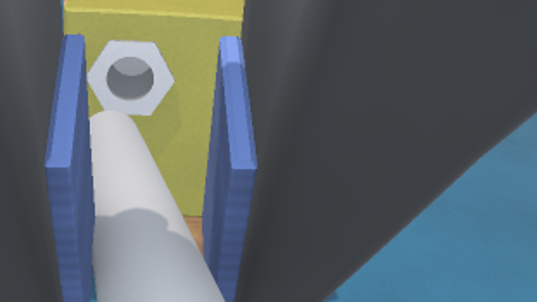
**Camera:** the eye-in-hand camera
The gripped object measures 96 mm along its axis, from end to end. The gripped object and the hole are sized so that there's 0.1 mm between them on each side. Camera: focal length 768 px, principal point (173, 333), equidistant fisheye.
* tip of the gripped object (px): (109, 139)
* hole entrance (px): (130, 79)
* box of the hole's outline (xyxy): [106, 56, 153, 100]
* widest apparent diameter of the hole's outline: 47 px
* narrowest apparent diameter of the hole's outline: 44 px
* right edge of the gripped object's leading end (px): (139, 142)
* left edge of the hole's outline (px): (106, 76)
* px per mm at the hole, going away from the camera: 4.3
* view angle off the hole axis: 18.7°
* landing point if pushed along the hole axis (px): (119, 65)

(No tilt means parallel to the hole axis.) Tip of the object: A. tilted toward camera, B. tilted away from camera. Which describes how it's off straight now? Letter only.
B

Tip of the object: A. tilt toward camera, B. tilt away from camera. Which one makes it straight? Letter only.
A

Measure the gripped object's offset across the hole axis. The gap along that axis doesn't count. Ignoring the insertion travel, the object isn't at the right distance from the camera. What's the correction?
Move it farther from the camera.

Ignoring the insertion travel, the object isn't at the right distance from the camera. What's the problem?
It's too close to the camera.

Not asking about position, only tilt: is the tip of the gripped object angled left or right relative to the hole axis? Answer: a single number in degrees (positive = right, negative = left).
-5.0

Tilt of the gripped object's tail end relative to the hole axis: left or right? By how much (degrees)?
right, 5.0°
